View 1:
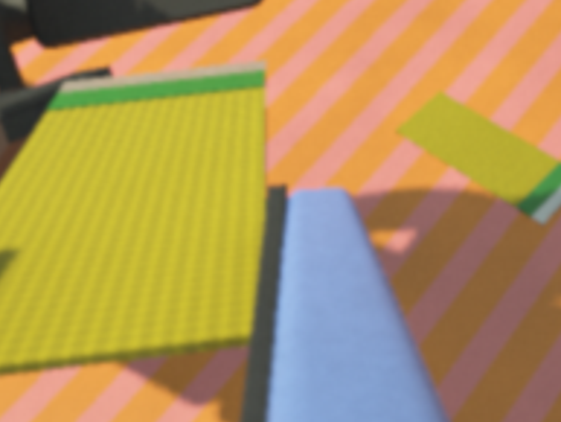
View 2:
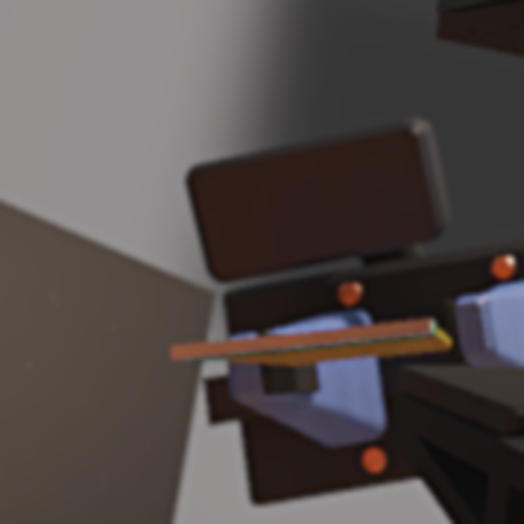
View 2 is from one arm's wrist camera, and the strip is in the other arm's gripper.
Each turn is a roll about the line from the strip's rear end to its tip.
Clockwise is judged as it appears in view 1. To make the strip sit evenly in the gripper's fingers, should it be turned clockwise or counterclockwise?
Clockwise

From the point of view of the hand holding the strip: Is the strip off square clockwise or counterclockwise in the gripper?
Counterclockwise

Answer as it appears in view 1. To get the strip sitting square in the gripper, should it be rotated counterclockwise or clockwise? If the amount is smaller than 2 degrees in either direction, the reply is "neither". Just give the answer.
Clockwise
